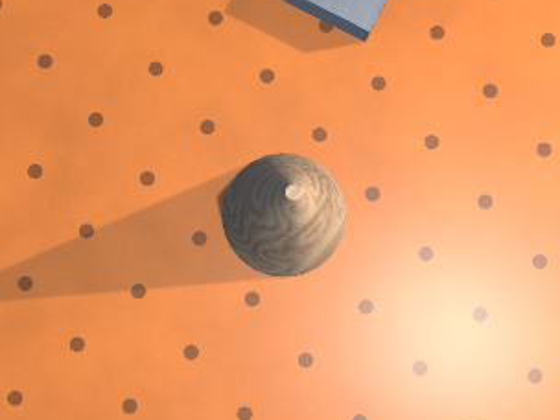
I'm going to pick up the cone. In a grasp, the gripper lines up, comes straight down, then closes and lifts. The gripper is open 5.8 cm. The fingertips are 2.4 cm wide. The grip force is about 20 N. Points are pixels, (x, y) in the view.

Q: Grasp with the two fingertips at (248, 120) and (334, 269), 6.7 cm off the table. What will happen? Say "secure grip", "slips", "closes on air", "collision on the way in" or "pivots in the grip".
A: closes on air
